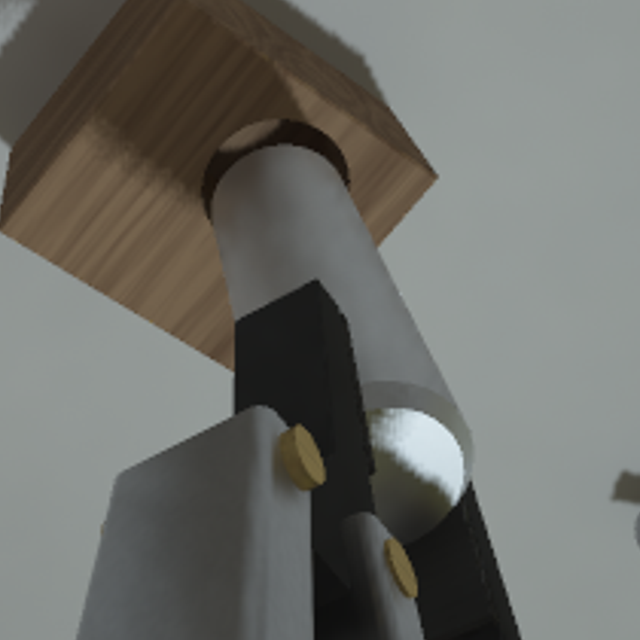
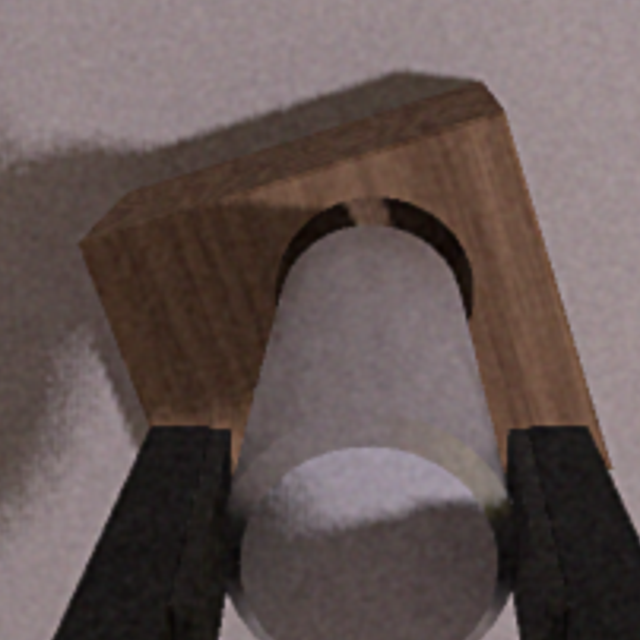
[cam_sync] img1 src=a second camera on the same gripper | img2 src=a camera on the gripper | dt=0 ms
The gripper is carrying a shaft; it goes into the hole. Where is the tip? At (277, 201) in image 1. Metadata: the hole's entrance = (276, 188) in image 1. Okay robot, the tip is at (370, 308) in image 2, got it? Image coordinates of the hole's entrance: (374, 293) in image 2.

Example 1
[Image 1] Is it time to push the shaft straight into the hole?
Yes. It's lined up and straight, so push it straight in.
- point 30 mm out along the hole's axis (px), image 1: (311, 284)
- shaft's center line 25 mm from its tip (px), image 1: (307, 284)
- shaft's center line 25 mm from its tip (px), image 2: (370, 379)
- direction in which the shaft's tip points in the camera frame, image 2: [0.00, -0.20, 0.98]
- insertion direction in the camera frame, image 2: [0.00, -0.20, 0.98]
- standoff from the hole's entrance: 5.2 mm
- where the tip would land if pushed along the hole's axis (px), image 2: (370, 296)
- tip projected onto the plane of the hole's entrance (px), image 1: (272, 187)
